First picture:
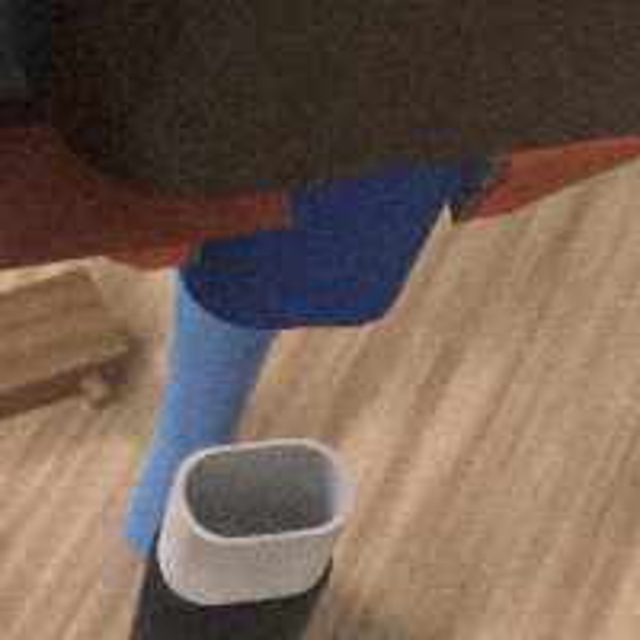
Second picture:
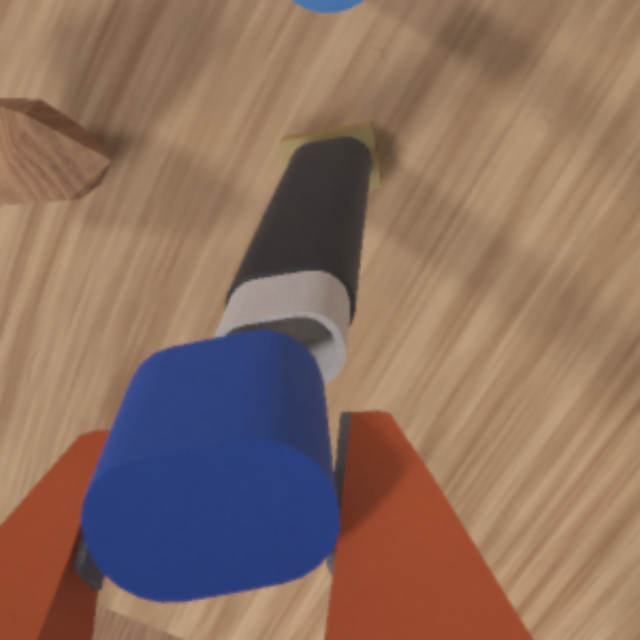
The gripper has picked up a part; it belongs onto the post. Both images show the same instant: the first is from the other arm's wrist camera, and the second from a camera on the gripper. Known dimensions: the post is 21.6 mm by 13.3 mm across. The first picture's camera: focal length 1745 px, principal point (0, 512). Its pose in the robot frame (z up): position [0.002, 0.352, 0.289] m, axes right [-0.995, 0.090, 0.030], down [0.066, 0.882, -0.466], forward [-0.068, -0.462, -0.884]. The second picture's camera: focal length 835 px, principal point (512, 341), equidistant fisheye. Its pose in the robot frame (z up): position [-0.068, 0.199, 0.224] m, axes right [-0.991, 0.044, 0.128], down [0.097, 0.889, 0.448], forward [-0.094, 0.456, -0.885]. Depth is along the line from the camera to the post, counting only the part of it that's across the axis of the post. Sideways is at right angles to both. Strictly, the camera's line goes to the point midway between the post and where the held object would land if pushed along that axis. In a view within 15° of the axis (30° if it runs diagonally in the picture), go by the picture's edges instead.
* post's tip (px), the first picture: (264, 490)
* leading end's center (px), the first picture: (287, 271)
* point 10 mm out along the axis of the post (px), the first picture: (278, 448)
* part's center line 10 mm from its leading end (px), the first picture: (314, 206)
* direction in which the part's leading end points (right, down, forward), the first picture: [-0.15, 0.55, 0.83]
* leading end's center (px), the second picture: (226, 398)
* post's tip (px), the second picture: (277, 354)
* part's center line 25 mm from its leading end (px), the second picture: (210, 509)
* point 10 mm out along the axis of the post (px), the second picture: (269, 385)
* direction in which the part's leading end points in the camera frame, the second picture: [-0.25, -0.35, 0.90]
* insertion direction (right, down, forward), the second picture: [-0.13, -0.45, 0.88]
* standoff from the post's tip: 30.3 mm
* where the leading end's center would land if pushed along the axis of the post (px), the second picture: (260, 296)
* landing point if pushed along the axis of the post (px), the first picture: (243, 418)
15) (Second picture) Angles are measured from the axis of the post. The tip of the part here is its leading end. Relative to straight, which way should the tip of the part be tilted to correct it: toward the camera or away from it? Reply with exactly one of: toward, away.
toward
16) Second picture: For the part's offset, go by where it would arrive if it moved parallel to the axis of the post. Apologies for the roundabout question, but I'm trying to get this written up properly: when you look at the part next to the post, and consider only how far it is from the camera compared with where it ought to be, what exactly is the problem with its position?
It's too close to the camera
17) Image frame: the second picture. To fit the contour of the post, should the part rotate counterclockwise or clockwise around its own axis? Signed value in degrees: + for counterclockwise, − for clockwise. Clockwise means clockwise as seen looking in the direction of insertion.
0.5
